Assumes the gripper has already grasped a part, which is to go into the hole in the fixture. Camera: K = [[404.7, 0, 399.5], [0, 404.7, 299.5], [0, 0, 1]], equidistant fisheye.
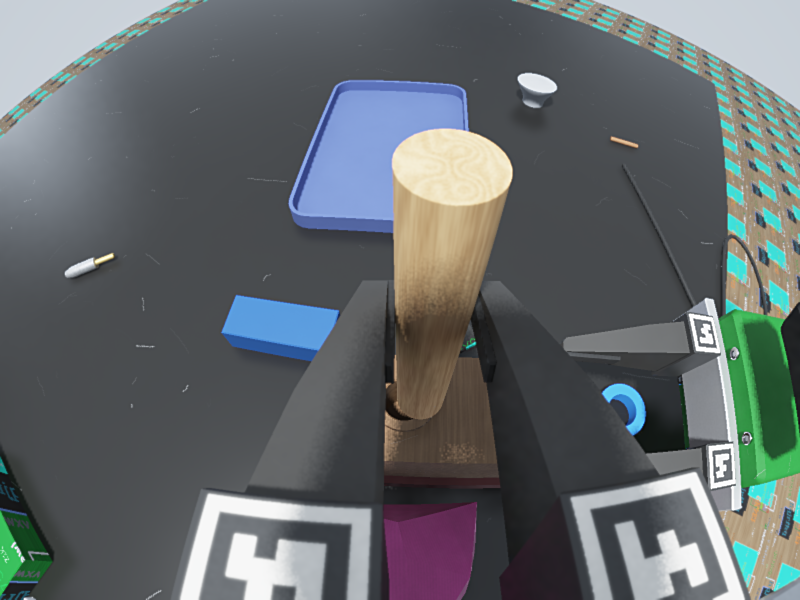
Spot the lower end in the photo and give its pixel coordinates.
(420,397)

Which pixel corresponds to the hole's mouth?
(404,399)

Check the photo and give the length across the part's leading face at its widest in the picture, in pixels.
46 px

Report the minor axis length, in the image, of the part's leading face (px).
44 px

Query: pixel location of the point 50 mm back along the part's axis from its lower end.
(431,324)

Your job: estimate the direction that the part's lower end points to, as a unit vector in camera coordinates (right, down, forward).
[0.00, 0.52, 0.86]

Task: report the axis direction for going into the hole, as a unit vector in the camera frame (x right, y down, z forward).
[0.00, 0.52, 0.86]

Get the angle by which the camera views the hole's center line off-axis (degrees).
17.1°

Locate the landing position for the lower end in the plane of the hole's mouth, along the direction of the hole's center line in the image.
(418,406)

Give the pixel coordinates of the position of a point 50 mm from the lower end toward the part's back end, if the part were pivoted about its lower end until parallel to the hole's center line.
(431,324)

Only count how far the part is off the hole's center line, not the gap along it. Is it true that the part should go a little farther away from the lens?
Yes

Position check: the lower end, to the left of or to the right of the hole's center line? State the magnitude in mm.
Right, 5.2 mm
